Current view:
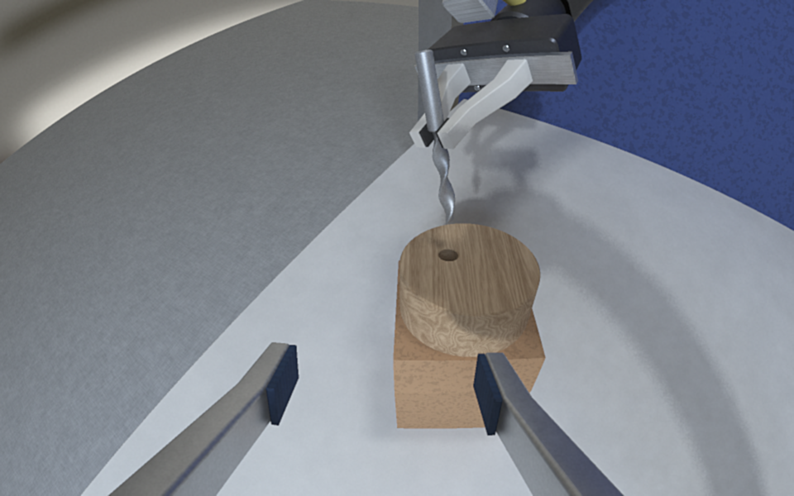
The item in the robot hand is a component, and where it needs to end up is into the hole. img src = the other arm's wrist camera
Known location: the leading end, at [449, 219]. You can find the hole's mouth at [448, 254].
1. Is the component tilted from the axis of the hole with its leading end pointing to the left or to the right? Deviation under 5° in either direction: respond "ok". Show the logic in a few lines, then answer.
Leading end at [449, 219]
50 mm back along its center line: [438, 143]
If it were straight, that would be at [454, 146]
The difference has a component of 16.3 px to the left
At about 1.72 px/mm, that's 16.3 / 1.72 = 9.5 mm
Its tail end leans asin(9.5 / 50) = 11° that way, so its leading end points to the right
So: Right
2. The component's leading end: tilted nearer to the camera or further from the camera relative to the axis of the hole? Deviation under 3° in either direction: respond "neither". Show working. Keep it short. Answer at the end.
If it were straight, the component would be seen about 57° from end-on
It's seen about 65° from end-on
Its tail end leans 65 - 57 = 8° further from the camera, so its leading end points nearer to the camera
So: Nearer
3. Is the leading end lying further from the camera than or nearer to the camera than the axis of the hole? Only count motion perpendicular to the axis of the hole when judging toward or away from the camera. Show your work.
Leading end at [449, 219], hole at [448, 254]
Gap along the axis ≈ 21.0 mm
Pushed straight in, it lands at [447, 245]
Its miss has a component of 8.7 px further from the camera
Scale that way ≈ 0.92 px/mm
Offset = 8.7 / 0.92 = 9.5 mm
So: Further
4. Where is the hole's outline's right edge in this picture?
[458, 255]
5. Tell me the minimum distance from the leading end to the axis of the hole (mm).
9.4 mm
